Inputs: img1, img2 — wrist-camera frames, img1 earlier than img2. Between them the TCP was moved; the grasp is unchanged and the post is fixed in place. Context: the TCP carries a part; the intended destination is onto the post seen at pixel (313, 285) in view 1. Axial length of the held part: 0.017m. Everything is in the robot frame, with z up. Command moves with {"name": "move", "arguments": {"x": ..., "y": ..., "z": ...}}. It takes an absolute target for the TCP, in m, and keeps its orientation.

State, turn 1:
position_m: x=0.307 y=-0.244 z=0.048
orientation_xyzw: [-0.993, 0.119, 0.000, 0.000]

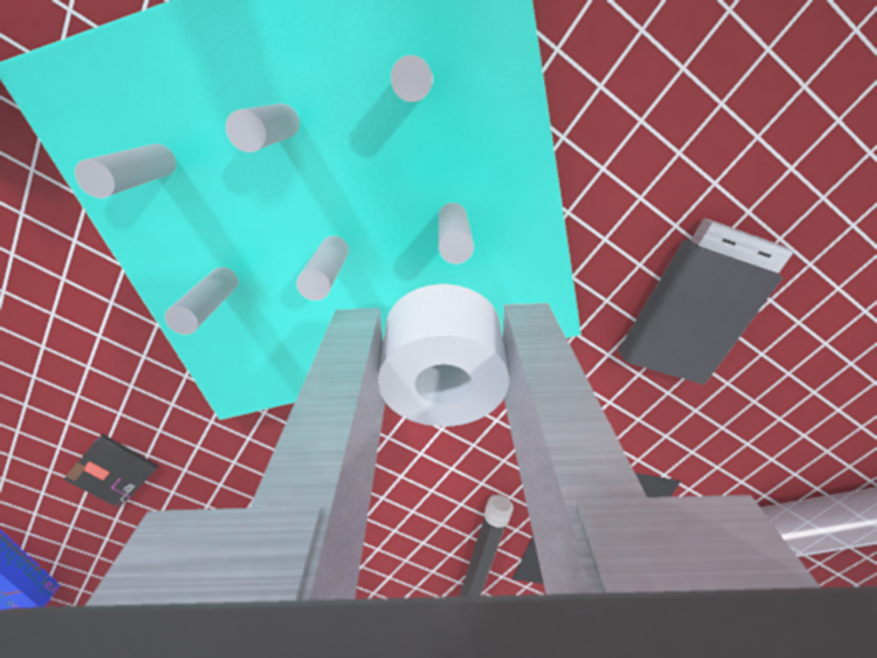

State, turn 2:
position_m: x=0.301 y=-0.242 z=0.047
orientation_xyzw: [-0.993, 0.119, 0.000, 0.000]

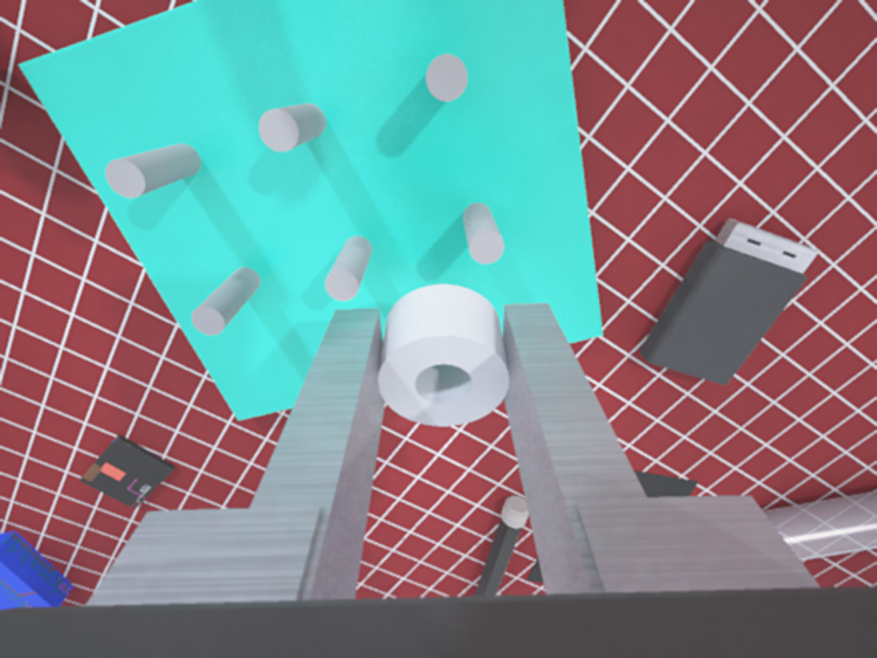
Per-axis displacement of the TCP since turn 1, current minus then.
x=-0.006 y=0.002 z=-0.001

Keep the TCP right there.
{"name": "move", "arguments": {"x": 0.301, "y": -0.242, "z": 0.047}}

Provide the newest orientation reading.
[-0.993, 0.119, 0.000, 0.000]
